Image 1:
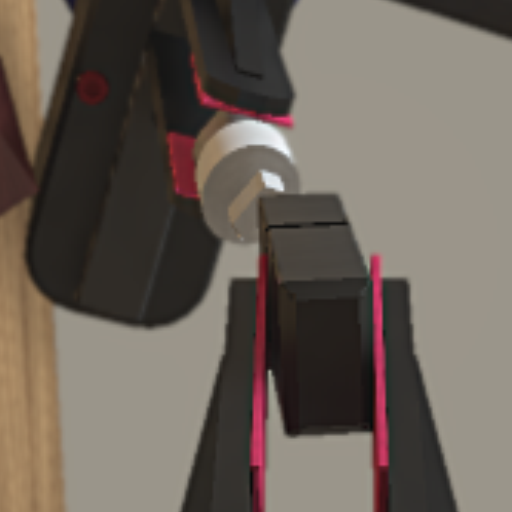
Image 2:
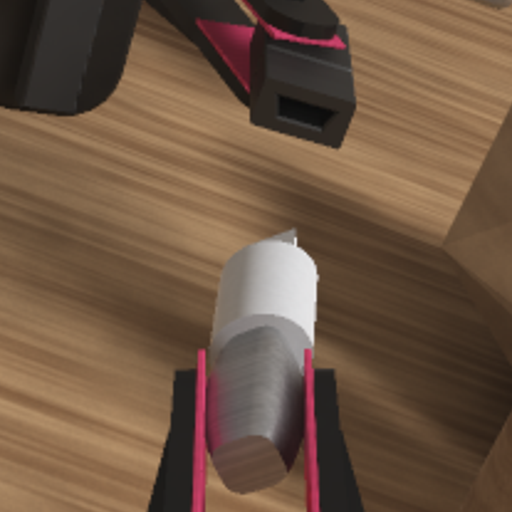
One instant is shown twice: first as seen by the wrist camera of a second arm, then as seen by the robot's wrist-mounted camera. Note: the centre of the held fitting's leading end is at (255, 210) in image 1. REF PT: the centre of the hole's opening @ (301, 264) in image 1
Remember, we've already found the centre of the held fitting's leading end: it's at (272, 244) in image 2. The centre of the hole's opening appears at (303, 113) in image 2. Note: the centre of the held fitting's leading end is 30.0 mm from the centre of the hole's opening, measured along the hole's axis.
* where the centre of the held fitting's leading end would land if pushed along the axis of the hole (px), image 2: (268, 118)
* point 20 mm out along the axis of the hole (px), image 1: (282, 198)
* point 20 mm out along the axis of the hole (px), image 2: (308, 194)

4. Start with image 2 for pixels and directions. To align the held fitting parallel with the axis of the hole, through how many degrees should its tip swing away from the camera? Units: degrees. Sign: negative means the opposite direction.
-1

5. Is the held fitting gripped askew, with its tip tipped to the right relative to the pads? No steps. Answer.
yes
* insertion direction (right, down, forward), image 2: [-0.01, -0.54, 0.84]

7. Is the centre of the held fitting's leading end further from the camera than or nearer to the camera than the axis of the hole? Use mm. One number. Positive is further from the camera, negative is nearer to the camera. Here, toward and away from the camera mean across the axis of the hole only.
0
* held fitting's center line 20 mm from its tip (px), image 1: (243, 171)
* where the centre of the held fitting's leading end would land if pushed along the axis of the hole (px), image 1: (279, 309)

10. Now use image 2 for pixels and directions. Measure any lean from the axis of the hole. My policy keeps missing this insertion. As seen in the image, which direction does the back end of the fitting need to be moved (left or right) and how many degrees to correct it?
Right, 4 degrees

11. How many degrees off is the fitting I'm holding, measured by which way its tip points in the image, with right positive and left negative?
4°

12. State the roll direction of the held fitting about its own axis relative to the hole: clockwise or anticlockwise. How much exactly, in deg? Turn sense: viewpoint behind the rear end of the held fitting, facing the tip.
42° anticlockwise

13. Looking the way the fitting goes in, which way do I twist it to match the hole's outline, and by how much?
Clockwise, 42°

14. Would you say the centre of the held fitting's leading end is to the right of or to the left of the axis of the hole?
left
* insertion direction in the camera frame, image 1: [0.09, 0.29, -0.95]
